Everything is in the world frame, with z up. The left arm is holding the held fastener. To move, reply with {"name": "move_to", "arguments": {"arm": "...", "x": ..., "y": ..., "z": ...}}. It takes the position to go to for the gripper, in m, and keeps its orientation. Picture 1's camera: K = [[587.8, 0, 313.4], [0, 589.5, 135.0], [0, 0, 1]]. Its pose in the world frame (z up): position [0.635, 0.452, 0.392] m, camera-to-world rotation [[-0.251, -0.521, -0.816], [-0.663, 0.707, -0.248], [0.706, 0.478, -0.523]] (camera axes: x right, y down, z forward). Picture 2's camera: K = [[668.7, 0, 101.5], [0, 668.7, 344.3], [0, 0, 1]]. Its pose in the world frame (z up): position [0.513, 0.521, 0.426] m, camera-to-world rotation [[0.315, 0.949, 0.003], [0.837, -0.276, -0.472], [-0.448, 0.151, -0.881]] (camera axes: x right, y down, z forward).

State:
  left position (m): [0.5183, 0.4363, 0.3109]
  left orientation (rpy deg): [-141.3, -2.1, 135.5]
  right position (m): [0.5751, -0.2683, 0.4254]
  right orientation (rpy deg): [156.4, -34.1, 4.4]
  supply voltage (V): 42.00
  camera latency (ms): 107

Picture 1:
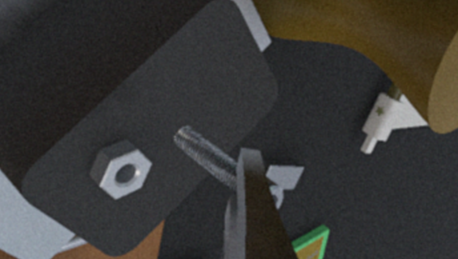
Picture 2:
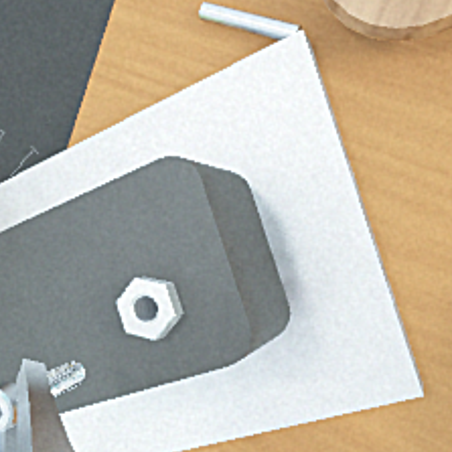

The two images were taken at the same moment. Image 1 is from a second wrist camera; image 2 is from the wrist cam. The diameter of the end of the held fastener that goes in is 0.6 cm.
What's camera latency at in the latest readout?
107 ms

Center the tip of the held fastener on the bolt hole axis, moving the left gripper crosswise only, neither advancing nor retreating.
{"name": "move_to", "arguments": {"arm": "left", "x": 0.5088, "y": 0.4535, "z": 0.3109}}
